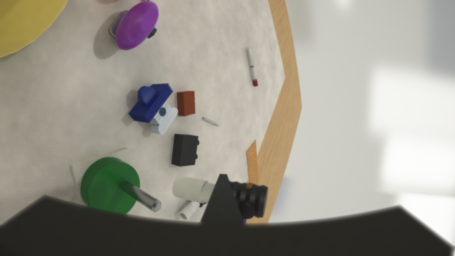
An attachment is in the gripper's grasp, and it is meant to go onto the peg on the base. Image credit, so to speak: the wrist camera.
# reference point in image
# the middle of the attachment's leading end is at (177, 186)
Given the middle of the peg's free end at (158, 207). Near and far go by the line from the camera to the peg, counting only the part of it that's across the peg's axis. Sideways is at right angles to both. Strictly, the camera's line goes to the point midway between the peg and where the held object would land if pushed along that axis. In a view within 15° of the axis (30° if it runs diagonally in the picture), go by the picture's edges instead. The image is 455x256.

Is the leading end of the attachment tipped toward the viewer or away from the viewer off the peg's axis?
Toward
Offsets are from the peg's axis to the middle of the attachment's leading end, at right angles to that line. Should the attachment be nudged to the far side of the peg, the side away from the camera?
Yes
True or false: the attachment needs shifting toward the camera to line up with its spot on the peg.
False
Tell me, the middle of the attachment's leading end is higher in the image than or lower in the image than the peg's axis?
Higher
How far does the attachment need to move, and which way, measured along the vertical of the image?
21.0 mm toward the bottom
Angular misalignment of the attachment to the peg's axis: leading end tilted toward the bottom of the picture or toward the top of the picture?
Down
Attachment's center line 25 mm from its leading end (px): (212, 193)
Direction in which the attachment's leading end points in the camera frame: [-0.95, -0.08, 0.29]
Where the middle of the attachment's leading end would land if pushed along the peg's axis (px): (156, 175)
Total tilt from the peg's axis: 14 deg
